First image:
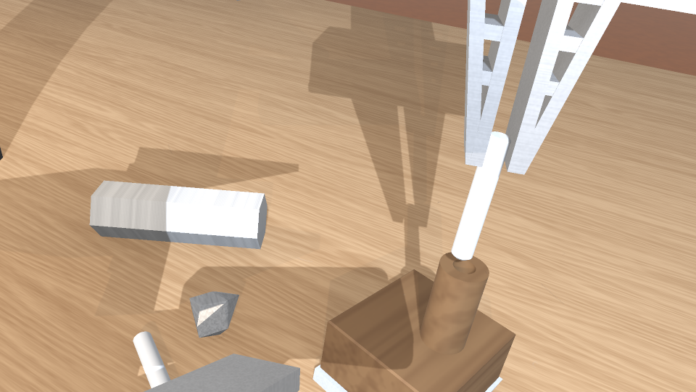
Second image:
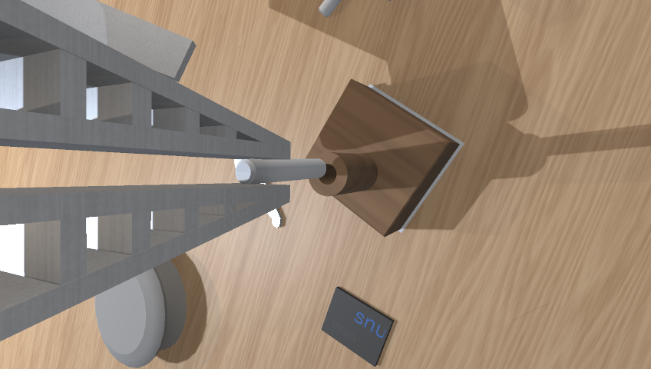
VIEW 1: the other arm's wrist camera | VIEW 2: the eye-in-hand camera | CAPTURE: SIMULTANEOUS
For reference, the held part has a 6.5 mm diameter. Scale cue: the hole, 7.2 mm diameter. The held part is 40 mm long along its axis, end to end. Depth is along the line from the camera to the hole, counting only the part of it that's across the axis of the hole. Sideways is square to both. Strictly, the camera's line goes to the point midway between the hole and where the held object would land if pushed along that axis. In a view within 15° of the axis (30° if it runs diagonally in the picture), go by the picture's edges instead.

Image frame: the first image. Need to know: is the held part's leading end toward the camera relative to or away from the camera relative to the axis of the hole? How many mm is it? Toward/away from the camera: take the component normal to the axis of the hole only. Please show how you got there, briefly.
The first image: leading end at [461, 255], hole at [464, 266]
The second image: leading end at [319, 168], hole at [327, 174]
Let g be the gap along the axis, d the offset away from the first image's camera, and s the offset to the right in the first image
s ≈ -1.9 mm
In the first image it looks 2.8 mm out along the axis: 0.84 g + 0.55 d = 2.8
In the second image it looks 2.7 mm out along the axis: 0.46 g - 0.86 d + 0.21 s = 2.7
Solving: g = 4.2 mm, d = -1.3 mm
Answer: Toward, 1.3 mm

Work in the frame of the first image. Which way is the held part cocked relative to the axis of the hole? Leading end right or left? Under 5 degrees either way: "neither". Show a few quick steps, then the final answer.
Leading end at [461, 255]
30 mm back along its center line: [489, 167]
If it were straight, that would be at [487, 167]
The difference has a component of 1.5 px right
At about 3.75 px/mm, that's 1.5 / 3.75 = 0.4 mm
Its rear end leans asin(0.4 / 30) = 1° that way, so its leading end points left
Answer: neither

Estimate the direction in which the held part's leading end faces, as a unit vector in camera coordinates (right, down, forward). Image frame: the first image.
[-0.15, 0.86, 0.48]

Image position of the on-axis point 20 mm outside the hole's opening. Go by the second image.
[296, 175]

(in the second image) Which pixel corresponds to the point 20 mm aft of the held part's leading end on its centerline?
[286, 169]

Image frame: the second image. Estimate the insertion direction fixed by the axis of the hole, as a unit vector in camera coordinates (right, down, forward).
[0.46, -0.05, 0.89]

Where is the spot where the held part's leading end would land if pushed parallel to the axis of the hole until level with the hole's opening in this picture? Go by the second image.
[324, 168]

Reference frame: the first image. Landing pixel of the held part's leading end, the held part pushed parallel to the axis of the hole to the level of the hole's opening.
[457, 266]
